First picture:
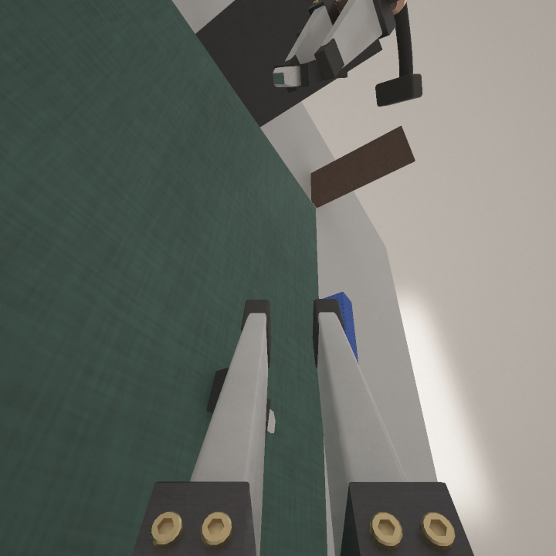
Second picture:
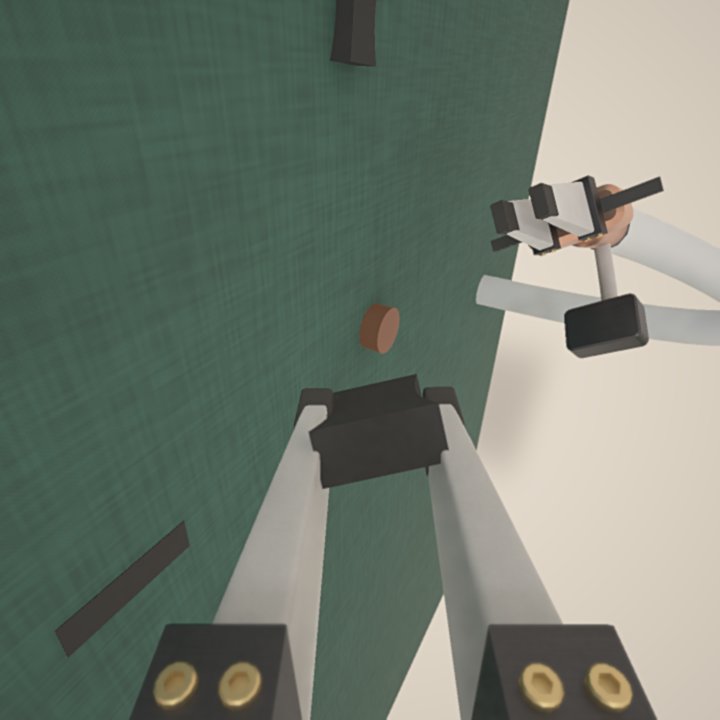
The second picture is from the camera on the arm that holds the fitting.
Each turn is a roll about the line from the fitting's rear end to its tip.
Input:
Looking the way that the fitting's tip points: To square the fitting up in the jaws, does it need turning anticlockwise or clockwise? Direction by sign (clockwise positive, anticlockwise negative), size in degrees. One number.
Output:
12
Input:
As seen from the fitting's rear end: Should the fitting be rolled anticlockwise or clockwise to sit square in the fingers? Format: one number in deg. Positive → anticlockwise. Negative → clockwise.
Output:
-12
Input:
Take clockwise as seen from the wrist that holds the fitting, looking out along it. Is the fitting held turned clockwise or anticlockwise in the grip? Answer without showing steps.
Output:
Anticlockwise
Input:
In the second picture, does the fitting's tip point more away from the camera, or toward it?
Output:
Away
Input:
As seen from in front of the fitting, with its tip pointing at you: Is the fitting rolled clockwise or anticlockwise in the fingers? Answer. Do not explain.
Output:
Clockwise
